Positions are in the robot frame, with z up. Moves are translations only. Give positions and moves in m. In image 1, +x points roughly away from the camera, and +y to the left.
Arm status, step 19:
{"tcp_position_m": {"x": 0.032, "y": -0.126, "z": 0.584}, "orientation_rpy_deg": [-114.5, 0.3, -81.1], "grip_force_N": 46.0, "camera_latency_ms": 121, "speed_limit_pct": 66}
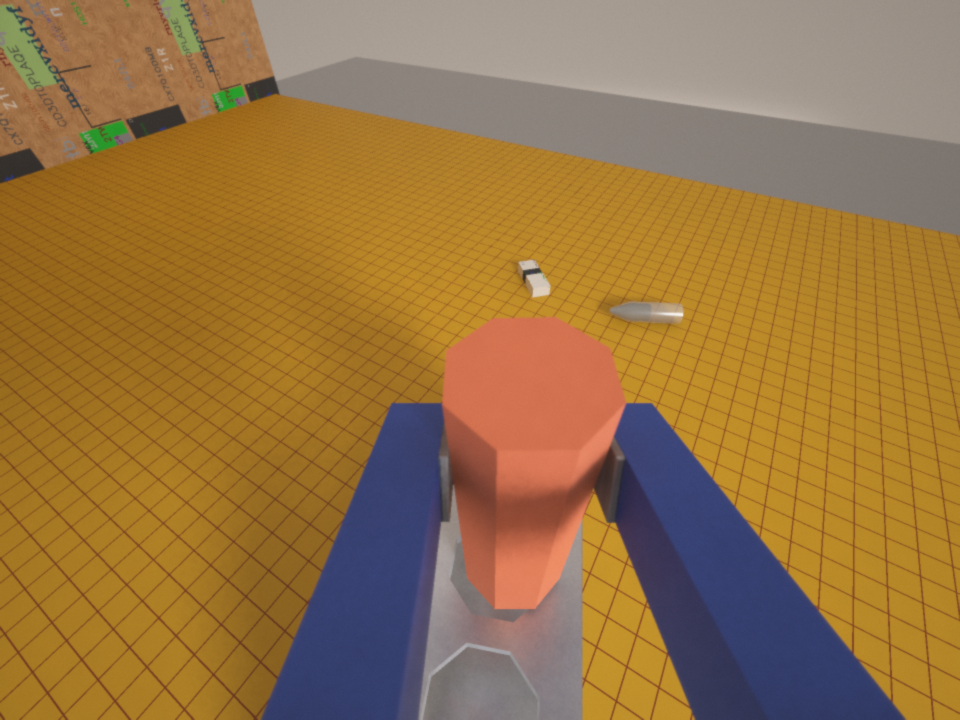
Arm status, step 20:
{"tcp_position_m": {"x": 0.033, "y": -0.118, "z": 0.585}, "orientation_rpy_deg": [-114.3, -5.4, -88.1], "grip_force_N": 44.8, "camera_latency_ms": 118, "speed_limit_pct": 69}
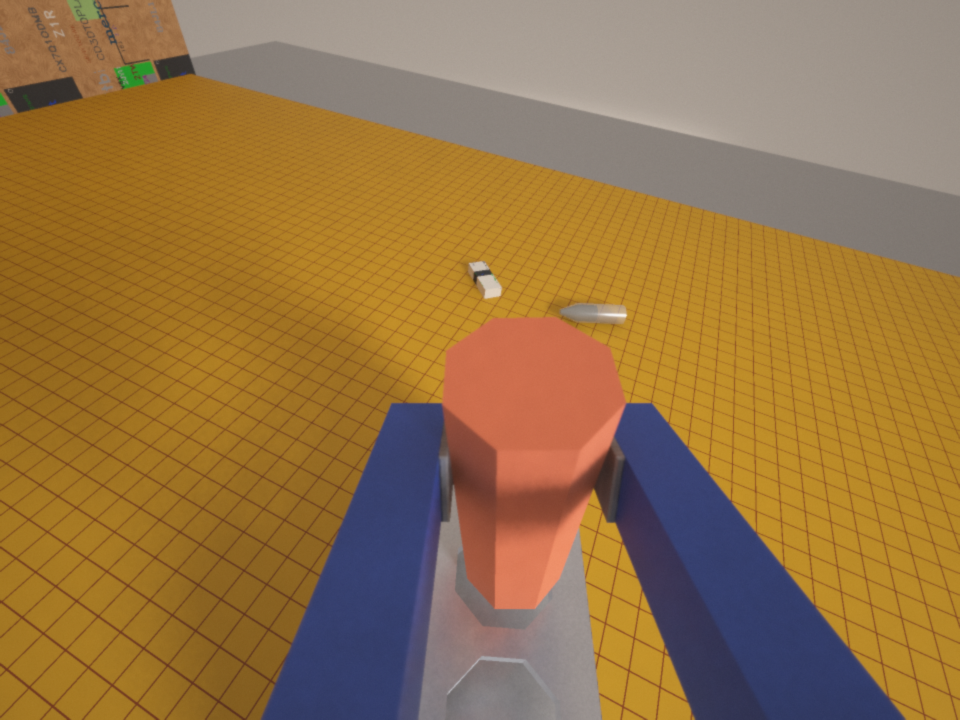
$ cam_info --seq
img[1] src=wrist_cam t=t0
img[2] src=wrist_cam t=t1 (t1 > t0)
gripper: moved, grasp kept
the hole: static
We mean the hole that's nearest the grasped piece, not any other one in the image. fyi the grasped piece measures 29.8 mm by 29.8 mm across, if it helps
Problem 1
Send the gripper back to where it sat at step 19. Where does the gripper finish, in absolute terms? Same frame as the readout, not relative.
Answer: {"x": 0.032, "y": -0.126, "z": 0.584}
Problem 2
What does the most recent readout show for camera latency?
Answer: 118 ms
